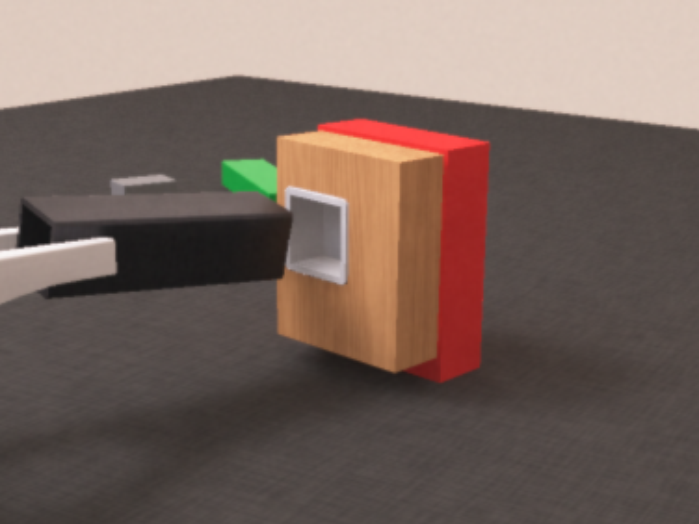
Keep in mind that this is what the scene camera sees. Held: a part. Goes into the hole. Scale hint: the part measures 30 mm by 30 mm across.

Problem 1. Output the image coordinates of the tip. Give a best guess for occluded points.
[268, 235]
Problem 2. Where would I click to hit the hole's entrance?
[314, 235]
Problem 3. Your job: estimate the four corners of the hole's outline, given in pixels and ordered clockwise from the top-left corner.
[289, 194], [341, 206], [340, 277], [289, 263]
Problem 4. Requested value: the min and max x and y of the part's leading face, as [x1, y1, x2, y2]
[245, 189, 293, 280]
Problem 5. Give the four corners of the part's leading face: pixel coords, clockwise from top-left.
[255, 189], [293, 213], [282, 280], [245, 255]
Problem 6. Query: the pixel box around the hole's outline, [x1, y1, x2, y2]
[289, 194, 341, 277]
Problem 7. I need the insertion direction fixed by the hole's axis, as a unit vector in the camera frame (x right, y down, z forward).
[0.59, -0.19, 0.78]
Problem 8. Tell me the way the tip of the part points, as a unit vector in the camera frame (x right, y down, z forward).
[0.71, -0.07, 0.70]
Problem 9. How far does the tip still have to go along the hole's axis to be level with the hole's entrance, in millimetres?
14.5 mm
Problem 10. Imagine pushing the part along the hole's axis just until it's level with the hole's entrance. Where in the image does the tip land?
[294, 229]
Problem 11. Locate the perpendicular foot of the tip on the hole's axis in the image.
[289, 241]
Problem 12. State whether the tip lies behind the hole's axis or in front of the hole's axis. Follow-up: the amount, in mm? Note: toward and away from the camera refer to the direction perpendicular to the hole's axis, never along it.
Behind, 11.7 mm
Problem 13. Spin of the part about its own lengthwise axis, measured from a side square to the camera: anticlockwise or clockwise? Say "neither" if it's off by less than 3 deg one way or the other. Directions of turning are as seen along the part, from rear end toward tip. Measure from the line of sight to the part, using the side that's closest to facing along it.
Clockwise
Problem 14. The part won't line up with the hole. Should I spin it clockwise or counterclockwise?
Spin it 8° counterclockwise.
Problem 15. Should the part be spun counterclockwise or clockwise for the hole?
Counterclockwise
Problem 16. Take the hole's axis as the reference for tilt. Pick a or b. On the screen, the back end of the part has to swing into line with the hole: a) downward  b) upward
a
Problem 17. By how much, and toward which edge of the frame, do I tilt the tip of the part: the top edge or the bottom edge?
8° toward the top edge
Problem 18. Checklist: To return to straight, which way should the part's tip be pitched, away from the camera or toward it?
The tip should be pitched 7° away from the camera.
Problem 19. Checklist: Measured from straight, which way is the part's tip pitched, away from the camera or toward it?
The tip is pitched 7° toward the camera.
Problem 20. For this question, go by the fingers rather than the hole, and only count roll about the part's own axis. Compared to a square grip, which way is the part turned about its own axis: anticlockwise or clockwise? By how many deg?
Clockwise, 13 deg
